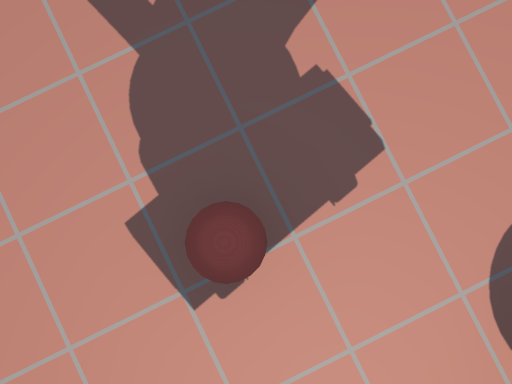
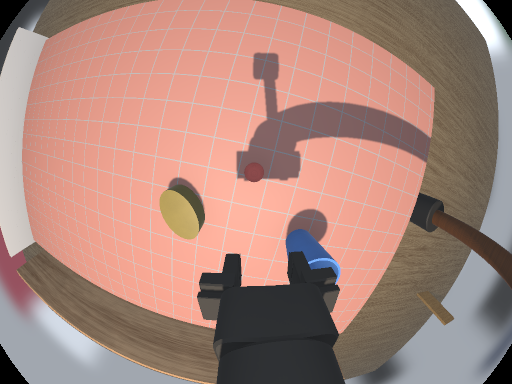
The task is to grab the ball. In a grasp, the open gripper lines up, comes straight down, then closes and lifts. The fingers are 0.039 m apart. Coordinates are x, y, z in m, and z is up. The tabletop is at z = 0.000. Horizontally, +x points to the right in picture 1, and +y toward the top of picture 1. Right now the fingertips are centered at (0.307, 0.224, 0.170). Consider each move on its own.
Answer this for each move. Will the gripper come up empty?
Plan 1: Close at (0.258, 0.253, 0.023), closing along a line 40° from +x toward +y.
Yes.
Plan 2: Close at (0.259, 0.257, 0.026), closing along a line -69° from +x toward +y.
Yes.
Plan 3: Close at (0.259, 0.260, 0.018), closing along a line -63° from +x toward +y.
No.
